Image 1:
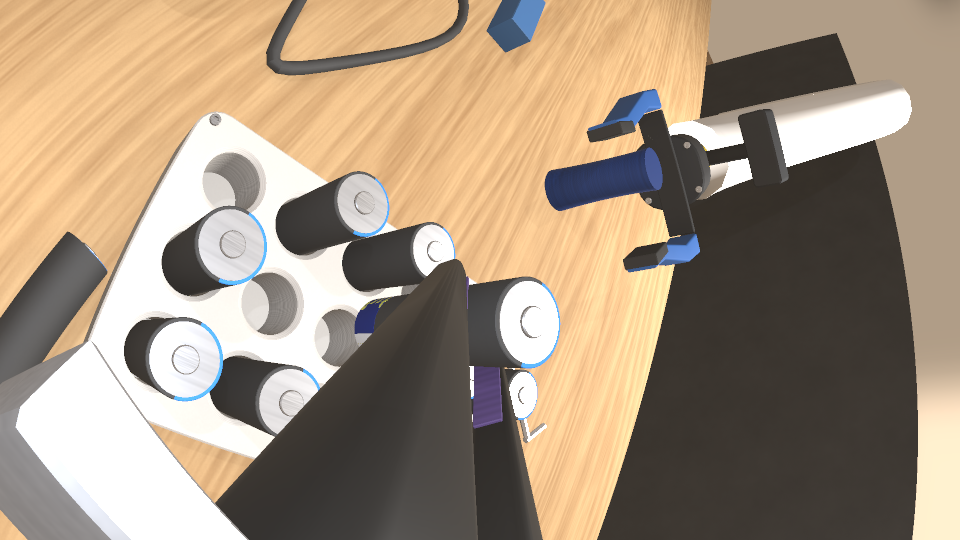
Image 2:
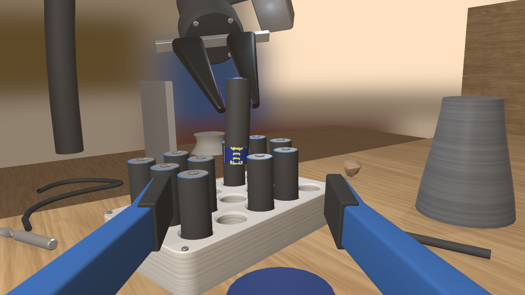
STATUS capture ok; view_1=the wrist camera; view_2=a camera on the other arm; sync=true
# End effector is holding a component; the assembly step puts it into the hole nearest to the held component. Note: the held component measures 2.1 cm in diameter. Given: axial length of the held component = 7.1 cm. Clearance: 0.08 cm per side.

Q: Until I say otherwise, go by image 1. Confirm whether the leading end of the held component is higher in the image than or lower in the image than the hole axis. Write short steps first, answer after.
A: Tip at [381, 329], hole at [342, 338]
Gap along the axis ≈ 30.0 mm
Pushed straight in, it lands at [336, 330]
Its miss has a component of 8.0 px toward the top of the picture
Scale that way ≈ 2.59 px/mm
Offset = 8.0 / 2.59 = 3.1 mm
So: Higher
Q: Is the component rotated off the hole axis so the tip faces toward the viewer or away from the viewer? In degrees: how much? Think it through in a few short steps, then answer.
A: Tip at [381, 329]
50 mm back along its center line: [475, 325]
If it were straight, that would be at [493, 327]
The difference has a component of 16.6 px toward the viewer
At about 2.6 px/mm, that's 16.6 / 2.6 = 6.4 mm
Its back end leans asin(6.4 / 50) = 7° that way, so its tip points away from the viewer
So: Away, 7°
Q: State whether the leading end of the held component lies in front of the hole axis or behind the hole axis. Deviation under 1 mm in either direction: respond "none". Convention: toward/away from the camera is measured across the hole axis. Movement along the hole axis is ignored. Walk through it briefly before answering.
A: Image 1: tip at [381, 329], hole at [342, 338]
Image 2: tip at [236, 163], hole at [233, 197]
Let g be the gap along the axis, d the offset away from image 1's camera, and s the offset downward in image 1
s ≈ -3.1 mm
In image 1 it looks 13.4 mm out along the axis: 0.52 g + 0.86 d + 0.01 s = 13.4
In image 2 it looks 28.7 mm out along the axis: 0.95 g - 0.29 d + 0.14 s = 28.7
Solving: g = 29.9 mm, d = -2.5 mm
So: In front
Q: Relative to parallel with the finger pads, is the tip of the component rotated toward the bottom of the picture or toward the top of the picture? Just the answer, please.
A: Down
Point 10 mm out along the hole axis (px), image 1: [355, 338]
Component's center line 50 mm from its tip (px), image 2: [238, 103]
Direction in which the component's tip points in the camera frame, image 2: [-0.03, 1.00, 0.08]
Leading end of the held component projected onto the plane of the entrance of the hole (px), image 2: [237, 197]
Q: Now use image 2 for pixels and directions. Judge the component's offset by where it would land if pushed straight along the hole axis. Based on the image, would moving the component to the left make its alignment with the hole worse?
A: No
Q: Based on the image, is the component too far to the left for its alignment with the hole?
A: No
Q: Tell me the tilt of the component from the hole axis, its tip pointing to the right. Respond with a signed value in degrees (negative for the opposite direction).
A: -4
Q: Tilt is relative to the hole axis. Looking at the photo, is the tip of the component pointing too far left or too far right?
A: It's pointing too far left.
